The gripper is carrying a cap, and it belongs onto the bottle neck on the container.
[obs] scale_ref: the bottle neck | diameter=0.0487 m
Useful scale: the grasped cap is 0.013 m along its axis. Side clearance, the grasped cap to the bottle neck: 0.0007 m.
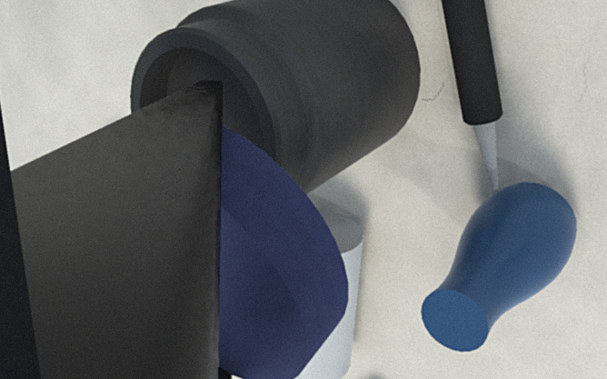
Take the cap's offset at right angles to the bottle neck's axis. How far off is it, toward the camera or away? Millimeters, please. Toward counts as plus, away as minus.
+24.2 mm

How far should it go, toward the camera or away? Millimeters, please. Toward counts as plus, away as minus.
-24.2 mm

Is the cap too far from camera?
No

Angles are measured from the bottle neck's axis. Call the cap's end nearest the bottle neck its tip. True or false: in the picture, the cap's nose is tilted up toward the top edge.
True

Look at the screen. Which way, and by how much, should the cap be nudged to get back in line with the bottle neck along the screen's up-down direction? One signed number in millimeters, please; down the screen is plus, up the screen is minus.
-22.2 mm

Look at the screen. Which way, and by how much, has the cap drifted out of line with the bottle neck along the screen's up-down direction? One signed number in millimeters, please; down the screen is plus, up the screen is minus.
+22.2 mm

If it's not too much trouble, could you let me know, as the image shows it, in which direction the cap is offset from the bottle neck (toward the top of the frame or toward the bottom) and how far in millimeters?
Toward the bottom of the frame, 22.2 mm

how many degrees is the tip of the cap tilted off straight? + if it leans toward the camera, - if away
+10°

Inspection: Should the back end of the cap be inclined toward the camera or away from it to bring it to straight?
The back end should be inclined 10° toward the camera.
